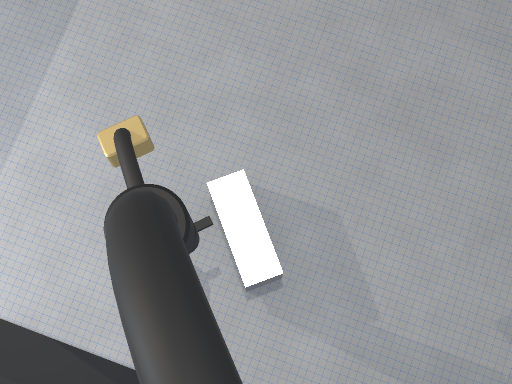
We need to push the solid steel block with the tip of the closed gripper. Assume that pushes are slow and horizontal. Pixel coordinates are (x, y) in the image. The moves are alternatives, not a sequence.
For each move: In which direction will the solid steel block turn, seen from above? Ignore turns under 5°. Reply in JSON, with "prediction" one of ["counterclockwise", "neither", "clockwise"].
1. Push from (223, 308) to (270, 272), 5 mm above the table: {"prediction": "counterclockwise"}
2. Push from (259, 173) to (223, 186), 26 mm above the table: {"prediction": "counterclockwise"}
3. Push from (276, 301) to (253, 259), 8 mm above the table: {"prediction": "neither"}
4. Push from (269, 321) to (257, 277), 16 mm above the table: {"prediction": "neither"}
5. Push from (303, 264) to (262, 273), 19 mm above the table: {"prediction": "clockwise"}
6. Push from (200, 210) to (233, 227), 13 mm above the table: {"prediction": "clockwise"}
